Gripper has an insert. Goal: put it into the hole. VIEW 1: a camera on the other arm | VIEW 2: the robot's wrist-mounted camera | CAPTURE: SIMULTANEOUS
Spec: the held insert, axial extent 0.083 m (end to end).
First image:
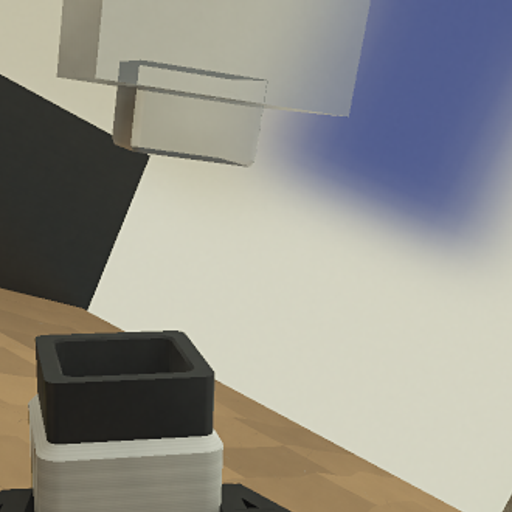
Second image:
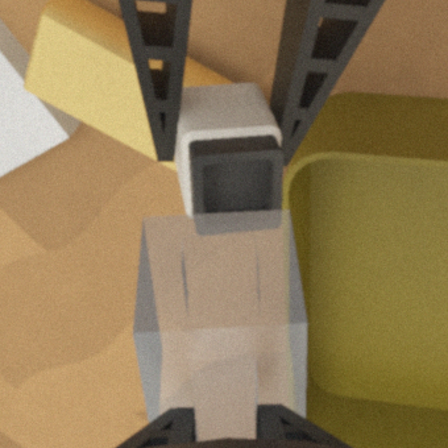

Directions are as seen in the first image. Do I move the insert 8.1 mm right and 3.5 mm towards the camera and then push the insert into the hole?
No. That move goes the wrong way. Swing the insert's rear end 7° left and 3° towards the camera, pivoting on its tip. Shift the insert 8.1 mm left and 3.5 mm towards the camera. Then slide it straight in.
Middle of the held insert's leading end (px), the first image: (180, 155)
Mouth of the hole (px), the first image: (120, 354)
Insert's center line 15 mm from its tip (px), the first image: (195, 34)
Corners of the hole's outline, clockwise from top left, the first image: (53, 339), (169, 335), (194, 370), (64, 376)
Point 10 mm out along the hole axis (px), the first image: (120, 285)
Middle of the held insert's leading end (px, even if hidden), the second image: (220, 263)
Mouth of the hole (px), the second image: (238, 194)
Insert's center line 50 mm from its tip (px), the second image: (227, 423)
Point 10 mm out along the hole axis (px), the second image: (245, 214)
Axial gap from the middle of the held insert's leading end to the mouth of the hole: 27.0 mm
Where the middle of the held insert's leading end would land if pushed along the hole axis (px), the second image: (205, 203)
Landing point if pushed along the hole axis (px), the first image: (176, 348)
